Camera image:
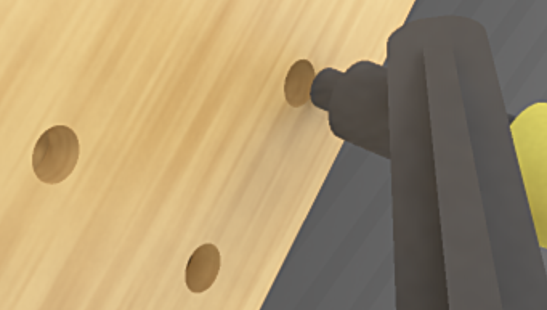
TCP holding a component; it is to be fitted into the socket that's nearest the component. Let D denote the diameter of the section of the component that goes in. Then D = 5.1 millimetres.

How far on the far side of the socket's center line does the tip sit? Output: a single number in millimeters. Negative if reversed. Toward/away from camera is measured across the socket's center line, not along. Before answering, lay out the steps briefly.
Tip at (323, 87), socket at (299, 83)
Gap along the axis ≈ 0.4 mm
Pushed straight in, it lands at (320, 86)
Its miss has a component of 20.5 px away from the camera
Scale that way ≈ 5.02 px/mm
Offset = 20.5 / 5.02 = 4.1 mm
Final answer: 4.1
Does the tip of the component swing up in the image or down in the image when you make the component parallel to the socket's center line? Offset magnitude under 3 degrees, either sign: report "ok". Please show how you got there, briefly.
Tip at (323, 87)
30 mm back along its center line: (534, 172)
If it were straight, that would be at (543, 138)
The difference has a component of 34.3 px down in the image
At about 9.33 px/mm, that's 34.3 / 9.33 = 3.7 mm
Its tail end leans asin(3.7 / 30) = 7° that way, so its tip points up in the image
Final answer: Down
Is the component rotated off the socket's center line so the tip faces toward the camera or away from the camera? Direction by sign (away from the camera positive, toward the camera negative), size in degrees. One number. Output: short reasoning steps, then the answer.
Tip at (323, 87)
30 mm back along its center line: (534, 172)
If it were straight, that would be at (543, 138)
The difference has a component of 1.7 px away from the camera
At about 4.14 px/mm, that's 1.7 / 4.14 = 0.4 mm
Its tail end leans asin(0.4 / 30) = 1° that way, so its tip points toward the camera
Final answer: -1
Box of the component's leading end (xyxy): [309, 66, 336, 106]
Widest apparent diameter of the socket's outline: 49 px
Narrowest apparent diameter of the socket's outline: 30 px
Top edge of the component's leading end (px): (330, 67)
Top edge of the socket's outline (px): (305, 59)
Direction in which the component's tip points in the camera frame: [-0.77, -0.33, 0.55]
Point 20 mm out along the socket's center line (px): (441, 116)
